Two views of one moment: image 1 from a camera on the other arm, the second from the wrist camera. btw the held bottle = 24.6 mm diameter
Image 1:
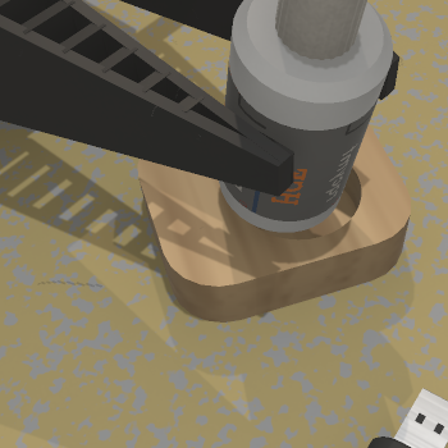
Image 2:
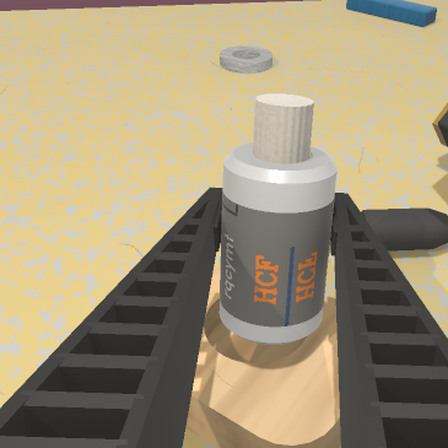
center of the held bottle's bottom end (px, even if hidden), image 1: (279, 183)
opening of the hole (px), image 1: (298, 189)
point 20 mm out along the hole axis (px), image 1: (300, 115)
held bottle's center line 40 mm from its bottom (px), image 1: (314, 34)
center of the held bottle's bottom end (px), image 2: (270, 318)
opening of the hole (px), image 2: (257, 321)
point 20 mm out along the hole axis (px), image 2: (257, 258)
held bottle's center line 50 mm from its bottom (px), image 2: (283, 115)
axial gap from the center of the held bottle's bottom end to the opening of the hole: 3.3 mm
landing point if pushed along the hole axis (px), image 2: (270, 328)
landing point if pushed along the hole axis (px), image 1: (279, 194)
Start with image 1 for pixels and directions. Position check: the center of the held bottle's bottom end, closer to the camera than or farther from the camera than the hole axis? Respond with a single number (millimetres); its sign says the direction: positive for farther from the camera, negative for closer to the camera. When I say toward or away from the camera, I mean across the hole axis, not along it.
-1.4
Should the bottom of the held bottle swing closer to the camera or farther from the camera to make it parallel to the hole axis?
closer
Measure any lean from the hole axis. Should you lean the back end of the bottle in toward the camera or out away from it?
away
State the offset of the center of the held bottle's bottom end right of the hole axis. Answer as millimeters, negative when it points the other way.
-3.8
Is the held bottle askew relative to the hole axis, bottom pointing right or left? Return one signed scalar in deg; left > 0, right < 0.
8
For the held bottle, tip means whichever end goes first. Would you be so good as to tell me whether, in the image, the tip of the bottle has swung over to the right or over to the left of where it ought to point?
It has swung 8° over to the left.
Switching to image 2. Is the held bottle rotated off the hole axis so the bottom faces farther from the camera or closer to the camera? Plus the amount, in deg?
closer, 11°
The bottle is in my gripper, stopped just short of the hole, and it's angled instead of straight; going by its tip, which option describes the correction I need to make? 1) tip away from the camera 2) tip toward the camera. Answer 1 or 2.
1
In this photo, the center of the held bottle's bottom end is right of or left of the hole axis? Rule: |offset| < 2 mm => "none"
right
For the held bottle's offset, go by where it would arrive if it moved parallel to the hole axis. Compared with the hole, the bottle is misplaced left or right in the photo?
Right
